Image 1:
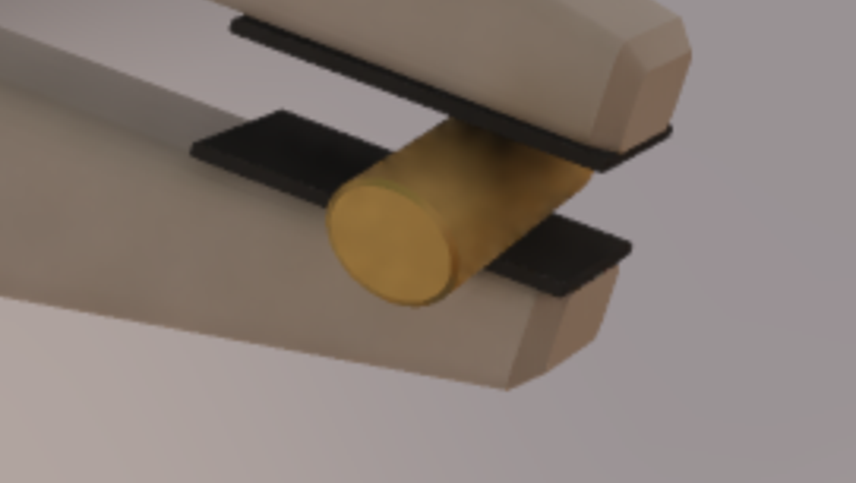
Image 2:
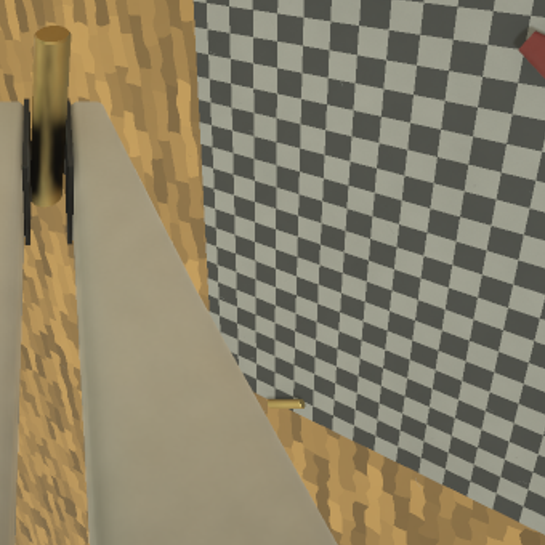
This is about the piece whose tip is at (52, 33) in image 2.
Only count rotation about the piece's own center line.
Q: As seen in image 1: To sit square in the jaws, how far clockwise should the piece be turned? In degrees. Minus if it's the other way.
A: -20.7
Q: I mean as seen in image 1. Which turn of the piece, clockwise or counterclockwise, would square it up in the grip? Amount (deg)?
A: Counterclockwise, 20.7 degrees
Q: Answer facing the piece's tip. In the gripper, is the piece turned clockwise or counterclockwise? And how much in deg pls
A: Clockwise, 20.7 degrees
